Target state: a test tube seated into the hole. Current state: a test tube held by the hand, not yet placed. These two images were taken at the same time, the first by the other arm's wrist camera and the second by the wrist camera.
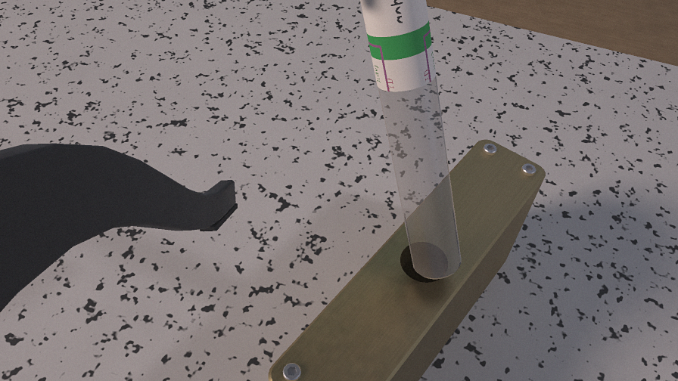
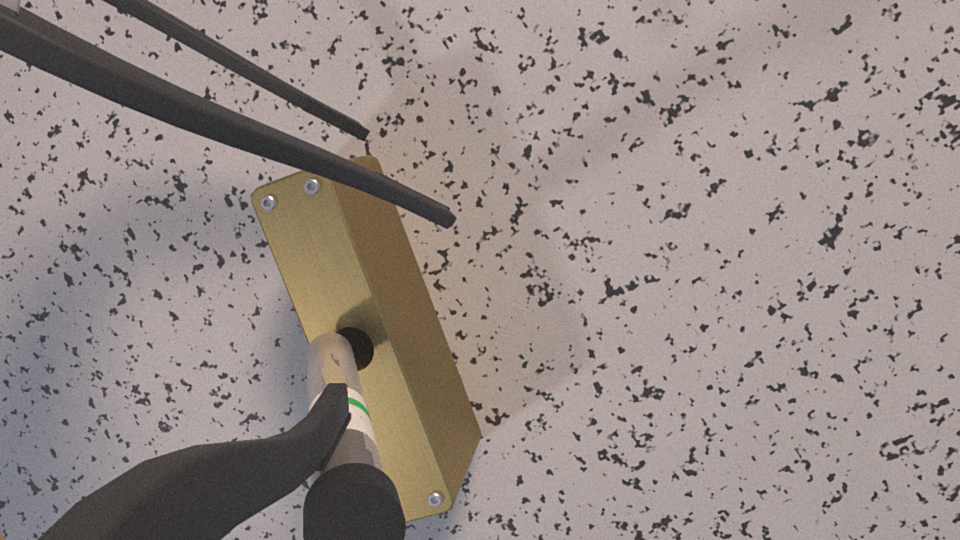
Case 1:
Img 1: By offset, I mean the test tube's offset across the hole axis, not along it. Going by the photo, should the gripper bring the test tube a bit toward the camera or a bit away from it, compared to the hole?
A bit away from the camera, 3.2 mm.
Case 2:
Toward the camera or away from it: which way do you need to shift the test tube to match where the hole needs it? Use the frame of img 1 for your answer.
Away
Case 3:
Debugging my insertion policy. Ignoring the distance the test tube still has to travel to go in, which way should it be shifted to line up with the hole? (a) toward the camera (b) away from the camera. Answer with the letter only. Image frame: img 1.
b
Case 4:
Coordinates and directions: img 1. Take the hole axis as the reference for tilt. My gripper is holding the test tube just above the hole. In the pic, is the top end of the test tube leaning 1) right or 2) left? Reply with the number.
2
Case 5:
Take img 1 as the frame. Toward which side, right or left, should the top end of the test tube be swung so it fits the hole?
right
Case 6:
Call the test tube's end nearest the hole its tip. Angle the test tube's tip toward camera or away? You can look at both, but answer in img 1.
away
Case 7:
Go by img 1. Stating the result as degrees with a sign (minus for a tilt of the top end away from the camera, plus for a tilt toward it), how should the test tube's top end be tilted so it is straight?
+12°
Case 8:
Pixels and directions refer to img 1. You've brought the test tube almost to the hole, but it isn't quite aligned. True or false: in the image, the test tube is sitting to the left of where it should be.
False
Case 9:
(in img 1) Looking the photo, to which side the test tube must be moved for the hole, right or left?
Left
